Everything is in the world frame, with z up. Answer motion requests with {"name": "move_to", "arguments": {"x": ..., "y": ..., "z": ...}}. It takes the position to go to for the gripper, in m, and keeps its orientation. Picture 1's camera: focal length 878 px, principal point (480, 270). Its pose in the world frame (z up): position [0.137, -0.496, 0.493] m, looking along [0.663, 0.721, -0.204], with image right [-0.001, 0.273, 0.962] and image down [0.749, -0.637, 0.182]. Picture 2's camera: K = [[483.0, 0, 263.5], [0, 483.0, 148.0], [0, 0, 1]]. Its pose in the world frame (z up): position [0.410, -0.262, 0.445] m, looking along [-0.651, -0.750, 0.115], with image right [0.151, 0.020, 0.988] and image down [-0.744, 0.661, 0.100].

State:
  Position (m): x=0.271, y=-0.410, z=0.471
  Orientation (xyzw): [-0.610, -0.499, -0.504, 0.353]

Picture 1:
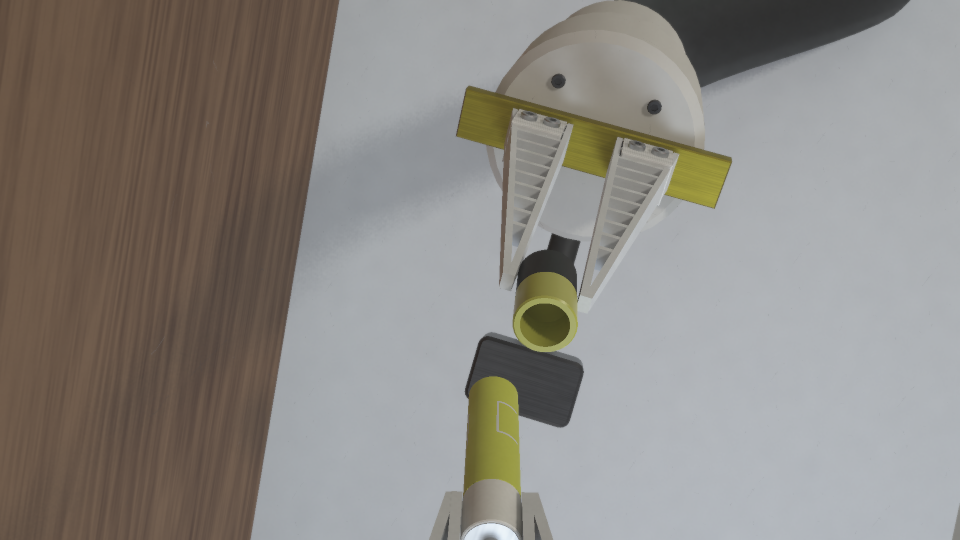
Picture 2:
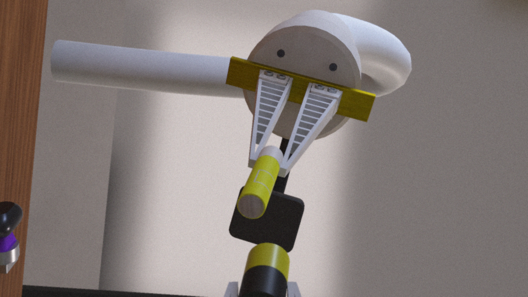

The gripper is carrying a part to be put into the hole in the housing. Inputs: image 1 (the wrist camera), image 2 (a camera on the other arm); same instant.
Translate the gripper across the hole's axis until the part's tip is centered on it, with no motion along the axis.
{"name": "move_to", "arguments": {"x": 0.261, "y": -0.406, "z": 0.480}}
